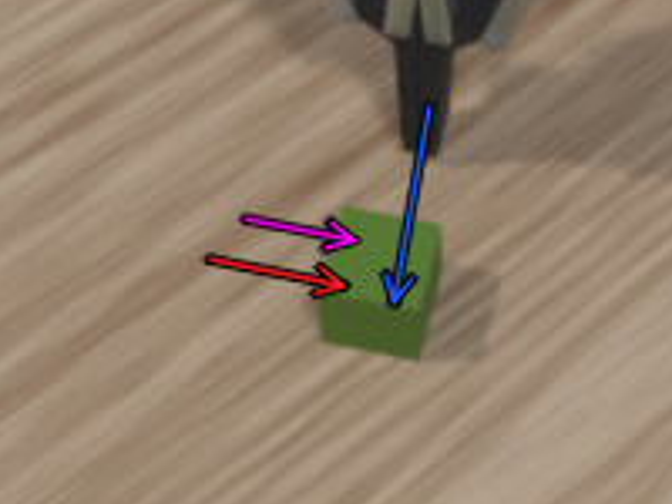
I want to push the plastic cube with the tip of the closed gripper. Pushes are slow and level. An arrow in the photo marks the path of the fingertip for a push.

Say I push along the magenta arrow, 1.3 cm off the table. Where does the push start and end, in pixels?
From (244, 219) to (353, 240)

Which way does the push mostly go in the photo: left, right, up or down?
right

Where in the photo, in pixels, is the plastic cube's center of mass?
(381, 283)

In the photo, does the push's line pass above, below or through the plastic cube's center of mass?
Above it

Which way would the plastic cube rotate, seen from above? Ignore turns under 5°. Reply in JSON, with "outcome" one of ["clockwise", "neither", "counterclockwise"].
{"outcome": "clockwise"}
